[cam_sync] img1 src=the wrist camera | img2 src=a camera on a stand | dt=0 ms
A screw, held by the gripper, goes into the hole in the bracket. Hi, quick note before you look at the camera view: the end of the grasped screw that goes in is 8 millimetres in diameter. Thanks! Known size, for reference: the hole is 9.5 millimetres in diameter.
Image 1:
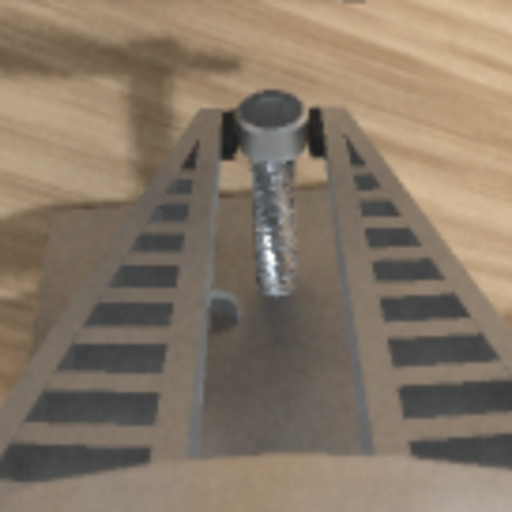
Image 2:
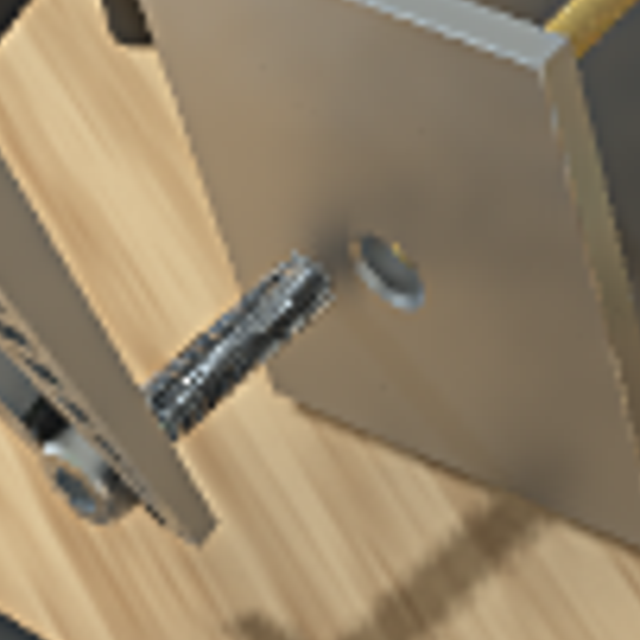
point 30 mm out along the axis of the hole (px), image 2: (235, 423)
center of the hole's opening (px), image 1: (213, 312)
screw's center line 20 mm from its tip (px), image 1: (274, 209)
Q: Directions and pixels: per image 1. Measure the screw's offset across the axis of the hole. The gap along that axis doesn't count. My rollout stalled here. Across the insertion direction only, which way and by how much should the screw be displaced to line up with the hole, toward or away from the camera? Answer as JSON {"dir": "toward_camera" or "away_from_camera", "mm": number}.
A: {"dir": "toward_camera", "mm": 4}
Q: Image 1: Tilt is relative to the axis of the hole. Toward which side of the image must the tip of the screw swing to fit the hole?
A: Right
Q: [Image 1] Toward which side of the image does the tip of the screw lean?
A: Left
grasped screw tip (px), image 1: (275, 282)
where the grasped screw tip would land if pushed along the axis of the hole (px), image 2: (319, 271)
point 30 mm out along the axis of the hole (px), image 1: (192, 200)
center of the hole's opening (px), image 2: (386, 271)
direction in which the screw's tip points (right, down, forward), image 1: [0.02, 0.86, 0.52]
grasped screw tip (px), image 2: (312, 278)
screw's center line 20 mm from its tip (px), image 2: (205, 374)
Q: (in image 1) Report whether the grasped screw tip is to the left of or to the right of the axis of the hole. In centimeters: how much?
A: right, 1.3 cm
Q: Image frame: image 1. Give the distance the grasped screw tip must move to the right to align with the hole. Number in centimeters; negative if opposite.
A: -1.3
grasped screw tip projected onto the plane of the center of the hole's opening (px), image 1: (276, 287)
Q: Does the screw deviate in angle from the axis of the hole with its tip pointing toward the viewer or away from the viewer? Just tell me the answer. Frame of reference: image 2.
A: toward
